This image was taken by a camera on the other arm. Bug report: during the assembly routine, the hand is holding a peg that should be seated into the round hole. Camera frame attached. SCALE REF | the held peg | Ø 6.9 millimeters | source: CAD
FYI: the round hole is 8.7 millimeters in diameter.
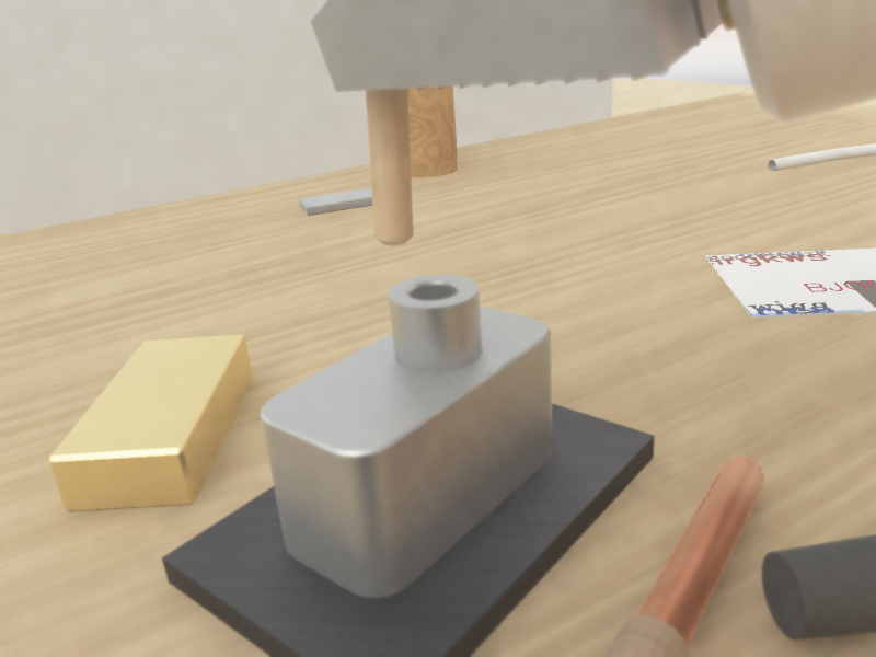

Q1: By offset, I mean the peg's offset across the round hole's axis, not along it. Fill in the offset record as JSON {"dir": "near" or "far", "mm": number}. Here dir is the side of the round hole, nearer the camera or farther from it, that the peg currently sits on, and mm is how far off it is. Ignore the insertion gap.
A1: {"dir": "far", "mm": 3.5}

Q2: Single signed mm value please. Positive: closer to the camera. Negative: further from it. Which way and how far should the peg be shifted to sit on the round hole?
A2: 3.5

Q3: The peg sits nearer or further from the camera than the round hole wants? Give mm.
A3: Further, 3.5 mm.

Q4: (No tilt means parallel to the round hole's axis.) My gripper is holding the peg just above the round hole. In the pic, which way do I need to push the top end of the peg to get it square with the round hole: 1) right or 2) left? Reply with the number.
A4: 2

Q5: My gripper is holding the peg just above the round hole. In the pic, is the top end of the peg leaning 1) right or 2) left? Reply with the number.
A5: 1

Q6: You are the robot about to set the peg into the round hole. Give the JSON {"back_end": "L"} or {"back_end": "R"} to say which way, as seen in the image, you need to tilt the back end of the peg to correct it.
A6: {"back_end": "L"}

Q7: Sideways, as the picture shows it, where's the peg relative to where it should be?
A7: Too far left
